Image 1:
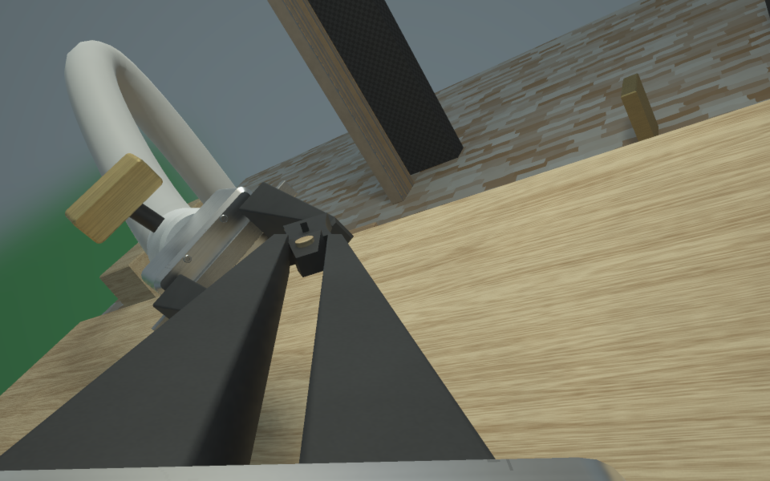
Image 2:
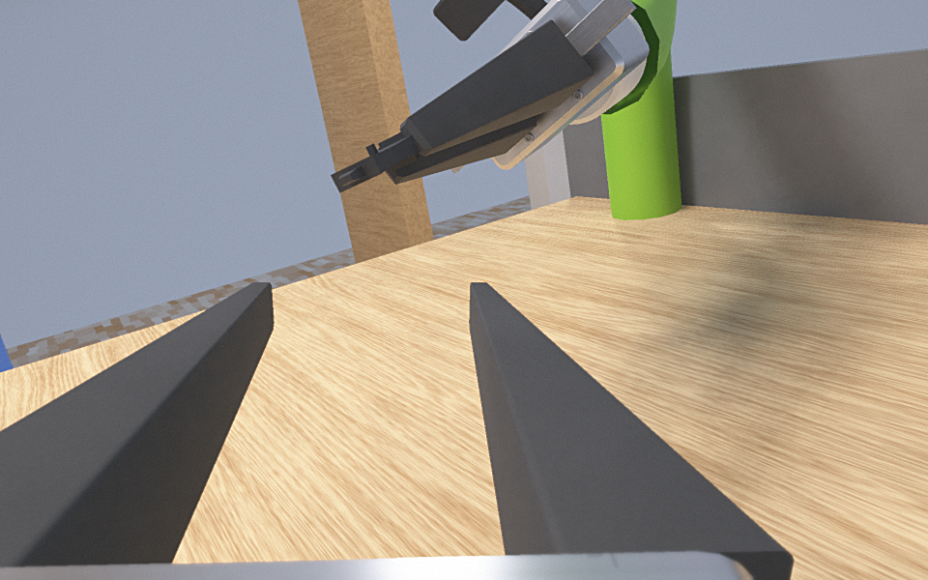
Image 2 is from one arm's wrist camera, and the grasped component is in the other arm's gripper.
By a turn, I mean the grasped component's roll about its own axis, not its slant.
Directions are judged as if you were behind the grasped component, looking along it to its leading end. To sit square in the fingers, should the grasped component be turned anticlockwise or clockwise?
Clockwise

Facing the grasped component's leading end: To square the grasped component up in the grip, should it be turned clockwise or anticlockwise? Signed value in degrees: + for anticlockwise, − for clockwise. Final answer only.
17
